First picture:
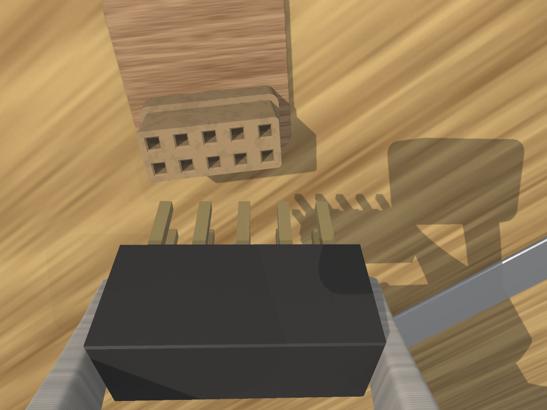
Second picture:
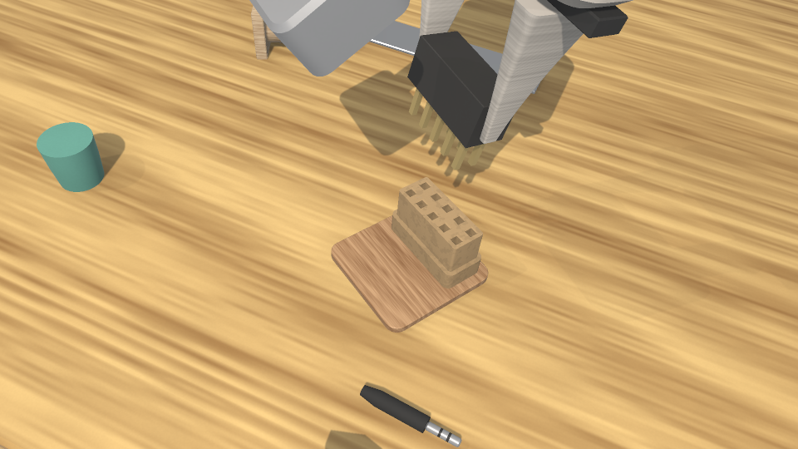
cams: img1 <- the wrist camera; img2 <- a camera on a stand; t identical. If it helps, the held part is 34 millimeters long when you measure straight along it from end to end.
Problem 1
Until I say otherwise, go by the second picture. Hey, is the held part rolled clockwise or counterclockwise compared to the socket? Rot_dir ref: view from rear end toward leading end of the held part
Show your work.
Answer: Across its leading end, its midline runs from (419, 109) to (465, 167)
Matched to the socket, that would run from (416, 110) to (468, 166)
So it's rolled about 5° clockwise
Answer: clockwise

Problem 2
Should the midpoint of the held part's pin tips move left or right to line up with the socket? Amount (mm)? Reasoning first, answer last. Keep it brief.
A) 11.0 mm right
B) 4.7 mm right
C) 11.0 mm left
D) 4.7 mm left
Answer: Leading end at (441, 137), socket at (440, 211)
Gap along the axis ≈ 36.1 mm
Pushed straight in, it lands at (431, 199)
Its miss has a component of 10.8 px left
Scale that way ≈ 2.3 px/mm
Offset = 10.8 / 2.3 = 4.7 mm
Answer: B

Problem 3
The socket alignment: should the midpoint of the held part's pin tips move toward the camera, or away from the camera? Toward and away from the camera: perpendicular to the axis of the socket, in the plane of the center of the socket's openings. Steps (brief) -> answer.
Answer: The second picture: leading end at (441, 137), socket at (440, 211)
The first picture: leading end at (244, 219), socket at (212, 150)
Let g be the gap along the axis, d the offset away from the second picture's camera, and s the offset to the right in the second picture
s ≈ -4.7 mm
In the second picture it looks 28.7 mm out along the axis: 0.67 g + 0.74 d + 0.01 s = 28.7
In the first picture it looks 7.6 mm across the axis (right is positive): 0.83 d - 0.56 s = 7.6
Solving: g = 36.3 mm, d = 6.0 mm
Answer: toward

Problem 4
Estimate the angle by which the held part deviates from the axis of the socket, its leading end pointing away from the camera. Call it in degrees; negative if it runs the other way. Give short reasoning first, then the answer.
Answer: Leading end at (441, 137)
30 mm back along its center line: (466, 75)
If it were straight, that would be at (451, 74)
The difference has a component of 2.0 px away from the camera
At about 1.66 px/mm, that's 2.0 / 1.66 = 1.2 mm
Its rear end leans asin(1.2 / 30) = 2° that way, so its leading end points toward the camera
Answer: -2

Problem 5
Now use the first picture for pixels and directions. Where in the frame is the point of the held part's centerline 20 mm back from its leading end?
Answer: (241, 297)

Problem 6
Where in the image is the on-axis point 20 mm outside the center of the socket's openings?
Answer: (210, 183)

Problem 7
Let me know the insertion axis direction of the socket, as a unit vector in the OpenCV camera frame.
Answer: [-0.11, -0.53, 0.84]

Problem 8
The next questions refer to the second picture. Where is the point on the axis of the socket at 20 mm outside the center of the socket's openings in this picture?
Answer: (446, 178)

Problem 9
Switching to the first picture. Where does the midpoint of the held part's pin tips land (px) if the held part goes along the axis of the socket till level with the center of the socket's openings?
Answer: (238, 150)
